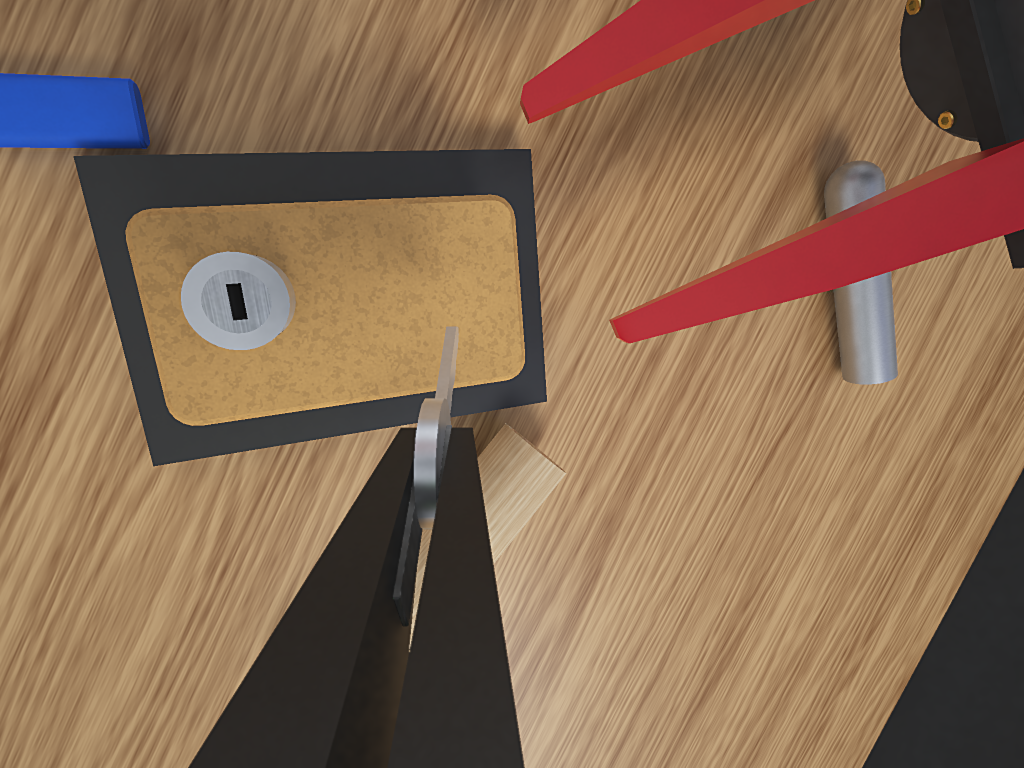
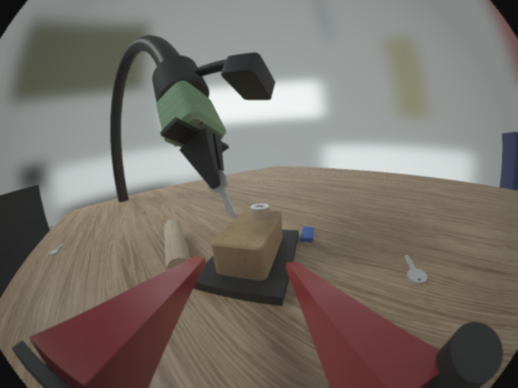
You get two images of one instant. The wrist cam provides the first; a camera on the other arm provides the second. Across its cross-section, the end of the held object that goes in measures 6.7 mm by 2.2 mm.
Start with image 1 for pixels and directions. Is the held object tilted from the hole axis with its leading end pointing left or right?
right
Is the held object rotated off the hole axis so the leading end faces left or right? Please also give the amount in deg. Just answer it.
15 degrees right
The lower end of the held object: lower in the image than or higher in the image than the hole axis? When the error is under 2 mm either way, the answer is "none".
lower
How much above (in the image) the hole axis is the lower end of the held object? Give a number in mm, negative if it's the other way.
-6.9
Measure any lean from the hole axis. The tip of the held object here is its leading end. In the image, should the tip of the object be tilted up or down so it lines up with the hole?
down
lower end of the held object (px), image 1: (453, 330)
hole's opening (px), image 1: (237, 301)
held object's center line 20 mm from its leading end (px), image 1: (445, 391)
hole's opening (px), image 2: (259, 206)
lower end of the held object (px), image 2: (234, 218)
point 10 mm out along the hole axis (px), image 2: (258, 197)
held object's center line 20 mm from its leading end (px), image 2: (225, 198)
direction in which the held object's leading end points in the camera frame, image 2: [0.44, 0.87, -0.22]
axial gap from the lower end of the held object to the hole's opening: 2.5 mm
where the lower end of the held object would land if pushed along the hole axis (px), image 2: (234, 221)
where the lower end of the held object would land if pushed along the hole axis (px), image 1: (451, 329)
